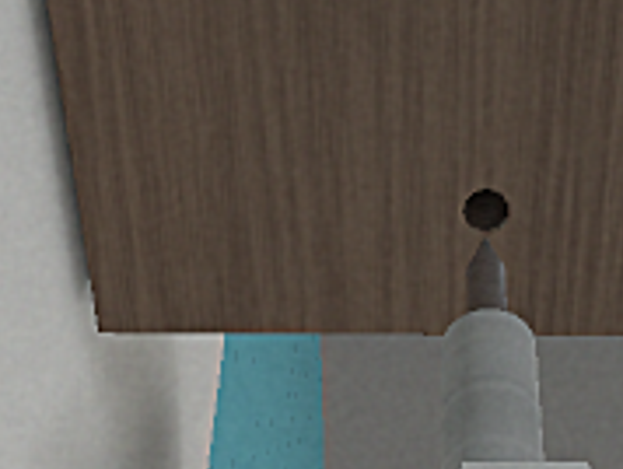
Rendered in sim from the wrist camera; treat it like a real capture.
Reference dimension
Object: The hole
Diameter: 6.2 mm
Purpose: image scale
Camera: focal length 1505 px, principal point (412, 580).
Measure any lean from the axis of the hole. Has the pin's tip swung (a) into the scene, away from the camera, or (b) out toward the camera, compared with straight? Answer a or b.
b

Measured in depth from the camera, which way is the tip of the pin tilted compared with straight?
Toward the camera
